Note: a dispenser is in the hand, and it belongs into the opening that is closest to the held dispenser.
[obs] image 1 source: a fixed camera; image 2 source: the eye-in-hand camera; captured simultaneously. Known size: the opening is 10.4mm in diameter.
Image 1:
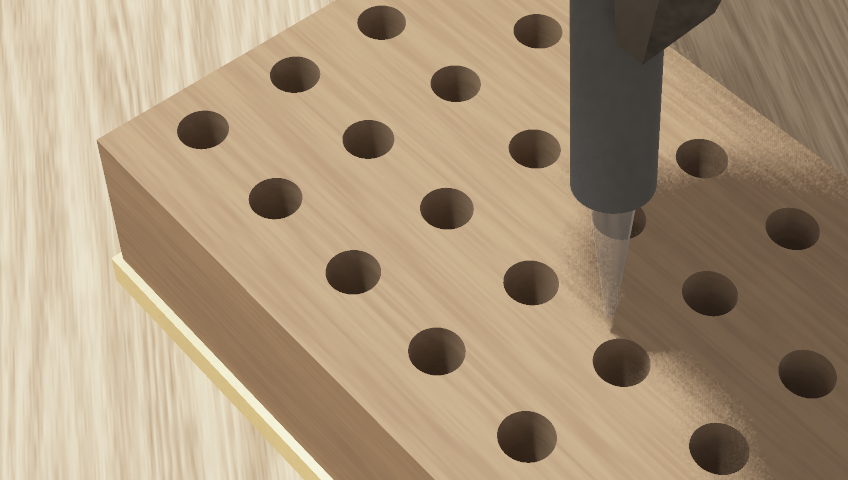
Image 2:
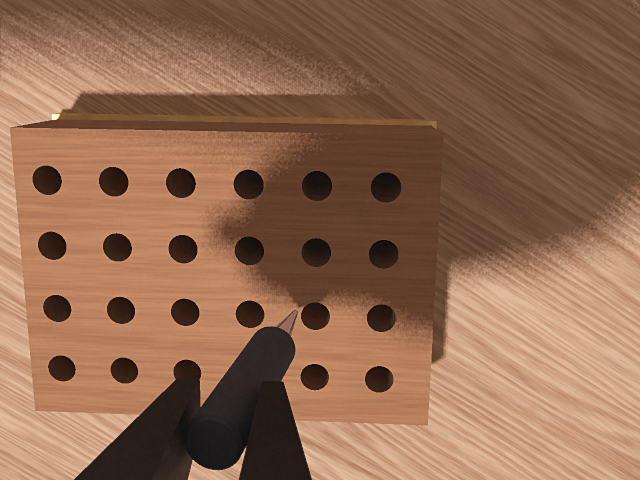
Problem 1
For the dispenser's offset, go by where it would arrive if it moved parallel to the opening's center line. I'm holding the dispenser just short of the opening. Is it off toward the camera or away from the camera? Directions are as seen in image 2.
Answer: It's off toward the camera.
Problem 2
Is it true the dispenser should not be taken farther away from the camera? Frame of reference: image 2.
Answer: No
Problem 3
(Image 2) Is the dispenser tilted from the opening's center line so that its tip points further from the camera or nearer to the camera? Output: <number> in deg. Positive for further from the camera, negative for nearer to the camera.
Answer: -1
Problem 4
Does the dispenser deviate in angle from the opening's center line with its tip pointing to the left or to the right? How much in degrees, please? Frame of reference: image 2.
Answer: 7° right
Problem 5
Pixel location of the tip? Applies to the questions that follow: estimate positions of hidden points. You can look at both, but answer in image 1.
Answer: (609, 314)
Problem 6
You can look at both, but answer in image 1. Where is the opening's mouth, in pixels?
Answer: (621, 362)
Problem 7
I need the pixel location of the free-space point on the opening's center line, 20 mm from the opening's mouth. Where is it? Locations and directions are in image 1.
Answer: (635, 297)
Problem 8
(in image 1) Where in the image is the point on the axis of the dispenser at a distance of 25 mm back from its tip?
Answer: (612, 218)
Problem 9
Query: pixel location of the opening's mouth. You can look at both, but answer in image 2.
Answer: (315, 316)
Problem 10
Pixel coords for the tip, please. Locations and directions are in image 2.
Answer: (295, 311)
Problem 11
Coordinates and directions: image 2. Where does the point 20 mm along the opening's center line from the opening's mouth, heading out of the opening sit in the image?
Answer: (311, 336)
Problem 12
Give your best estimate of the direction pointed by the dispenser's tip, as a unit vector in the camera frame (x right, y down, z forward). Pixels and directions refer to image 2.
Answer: [0.18, -0.23, 0.96]
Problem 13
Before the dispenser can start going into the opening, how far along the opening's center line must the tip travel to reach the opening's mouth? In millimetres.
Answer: 4.8 mm
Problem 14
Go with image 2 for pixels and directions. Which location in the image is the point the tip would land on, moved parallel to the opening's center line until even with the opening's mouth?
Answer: (296, 307)
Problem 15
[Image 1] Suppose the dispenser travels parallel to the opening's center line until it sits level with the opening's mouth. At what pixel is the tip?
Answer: (607, 329)
